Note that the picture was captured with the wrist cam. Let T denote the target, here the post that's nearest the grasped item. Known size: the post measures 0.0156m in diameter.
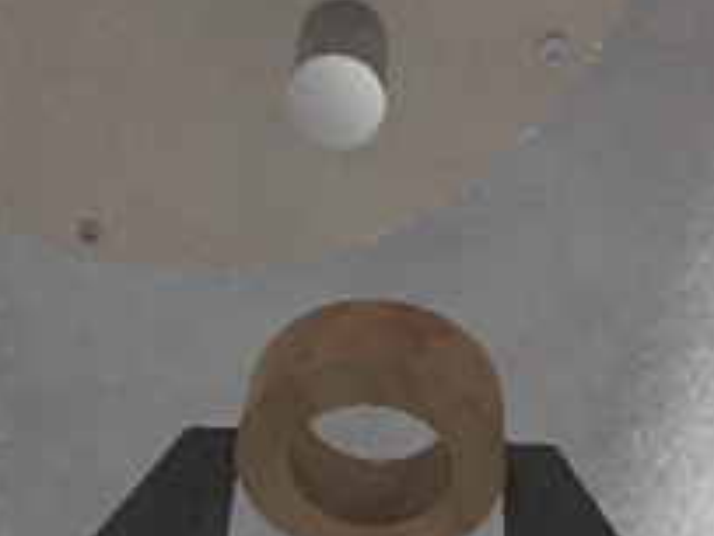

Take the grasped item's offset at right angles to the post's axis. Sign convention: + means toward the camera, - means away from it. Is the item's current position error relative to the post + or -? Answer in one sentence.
The error is -.

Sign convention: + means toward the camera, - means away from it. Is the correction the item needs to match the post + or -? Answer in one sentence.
The correction is +.

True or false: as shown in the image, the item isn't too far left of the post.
True
